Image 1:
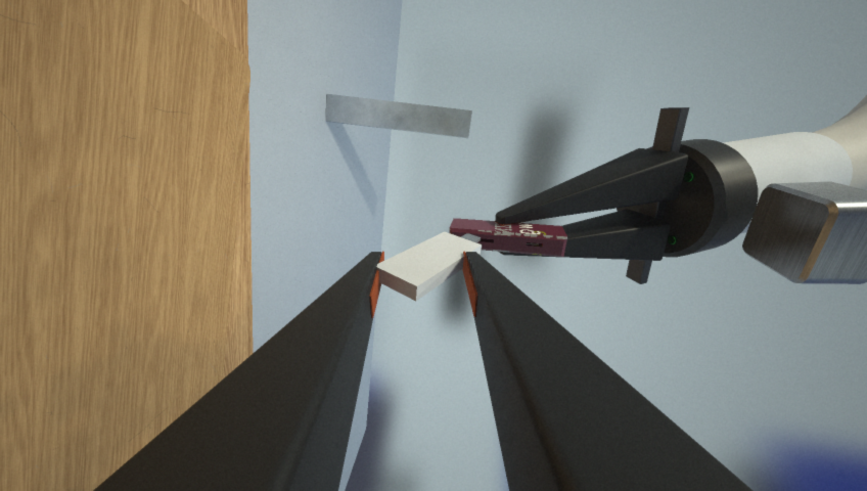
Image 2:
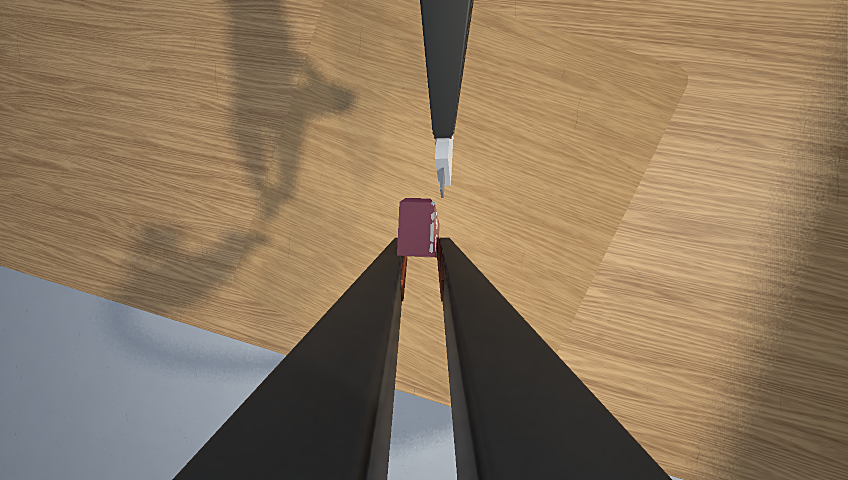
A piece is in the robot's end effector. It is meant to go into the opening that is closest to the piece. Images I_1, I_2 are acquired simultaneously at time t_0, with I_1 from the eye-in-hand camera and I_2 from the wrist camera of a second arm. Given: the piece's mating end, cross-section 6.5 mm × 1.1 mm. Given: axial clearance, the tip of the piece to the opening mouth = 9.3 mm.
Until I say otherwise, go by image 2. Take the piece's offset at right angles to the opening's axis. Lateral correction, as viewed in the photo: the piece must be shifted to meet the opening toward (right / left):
Left

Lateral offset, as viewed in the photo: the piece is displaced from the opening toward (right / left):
Right

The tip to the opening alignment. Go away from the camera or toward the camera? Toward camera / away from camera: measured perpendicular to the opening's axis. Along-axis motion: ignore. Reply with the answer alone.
toward

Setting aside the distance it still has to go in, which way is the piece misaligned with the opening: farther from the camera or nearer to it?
Farther

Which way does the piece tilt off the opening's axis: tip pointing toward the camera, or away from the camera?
toward

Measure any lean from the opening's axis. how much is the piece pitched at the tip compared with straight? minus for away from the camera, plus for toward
+23.9°

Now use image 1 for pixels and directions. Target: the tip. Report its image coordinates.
(474, 236)

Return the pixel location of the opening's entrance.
(485, 240)

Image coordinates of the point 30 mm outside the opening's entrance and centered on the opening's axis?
(482, 270)

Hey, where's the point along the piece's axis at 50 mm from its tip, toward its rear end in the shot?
(394, 282)

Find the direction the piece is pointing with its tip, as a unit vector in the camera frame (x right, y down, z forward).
[0.58, -0.31, 0.75]

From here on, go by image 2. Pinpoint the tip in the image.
(441, 194)

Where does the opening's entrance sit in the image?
(427, 215)

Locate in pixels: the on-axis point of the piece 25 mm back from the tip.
(445, 146)

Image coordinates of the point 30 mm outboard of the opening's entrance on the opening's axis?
(430, 138)

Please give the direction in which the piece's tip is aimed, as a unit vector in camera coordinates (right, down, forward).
[-0.08, 0.89, -0.45]

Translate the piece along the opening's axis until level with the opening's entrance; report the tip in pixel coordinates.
(440, 217)

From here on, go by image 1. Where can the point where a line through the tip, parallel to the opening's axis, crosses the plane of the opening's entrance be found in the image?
(476, 229)
